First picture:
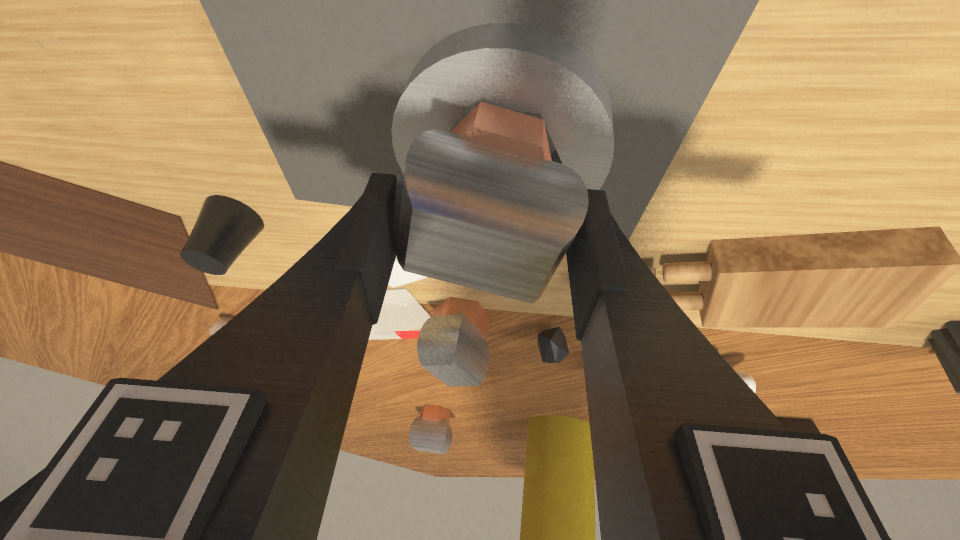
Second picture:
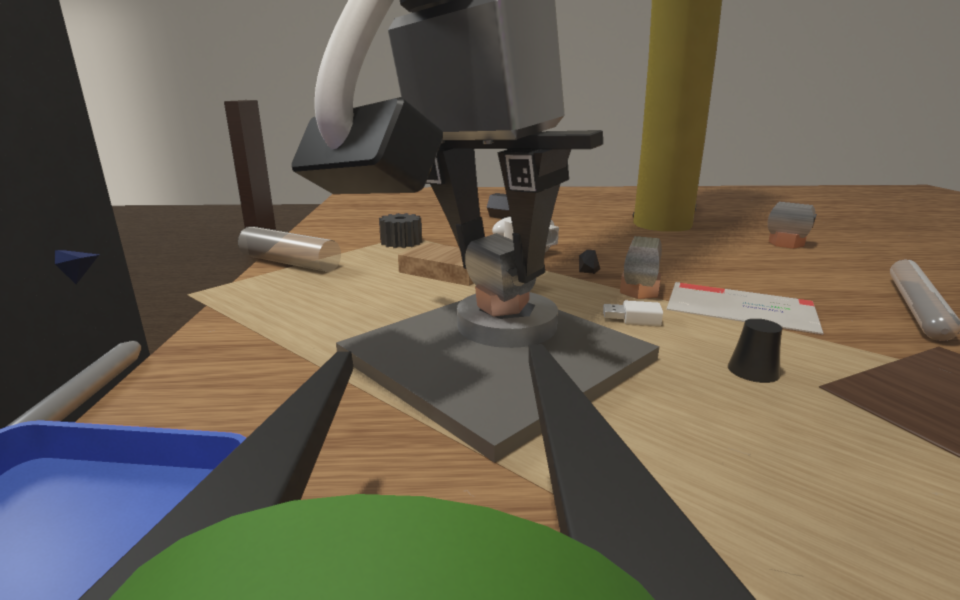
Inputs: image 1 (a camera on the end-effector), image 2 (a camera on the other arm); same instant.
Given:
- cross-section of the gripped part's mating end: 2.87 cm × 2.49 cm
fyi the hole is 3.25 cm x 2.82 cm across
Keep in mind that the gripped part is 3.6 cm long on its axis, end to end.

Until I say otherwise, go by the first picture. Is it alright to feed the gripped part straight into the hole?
No. Tilt the gripped part's tail end 8.3° farther from the camera, pivoting on its leading end. Roll it 10.0° counterclockwise, as seen from its tail end. Shift the gripped part 3.2 mm farther from the camera. Then guide it straight in.
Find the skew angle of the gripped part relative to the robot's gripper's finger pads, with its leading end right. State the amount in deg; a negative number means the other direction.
4.4
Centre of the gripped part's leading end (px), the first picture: (498, 155)
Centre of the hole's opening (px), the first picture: (499, 158)
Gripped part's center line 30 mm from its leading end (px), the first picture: (481, 239)
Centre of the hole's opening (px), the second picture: (507, 307)
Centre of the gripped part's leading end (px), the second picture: (503, 304)
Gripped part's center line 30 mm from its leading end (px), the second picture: (498, 253)
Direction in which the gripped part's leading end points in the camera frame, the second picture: [0.10, 0.88, 0.46]
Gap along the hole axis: 2.8 mm
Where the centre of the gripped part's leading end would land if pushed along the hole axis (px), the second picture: (503, 309)
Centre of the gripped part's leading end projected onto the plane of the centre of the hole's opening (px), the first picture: (499, 148)
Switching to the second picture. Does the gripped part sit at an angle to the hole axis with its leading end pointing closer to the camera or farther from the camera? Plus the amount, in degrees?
Farther, 6.1°
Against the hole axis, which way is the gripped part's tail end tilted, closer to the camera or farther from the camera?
Closer
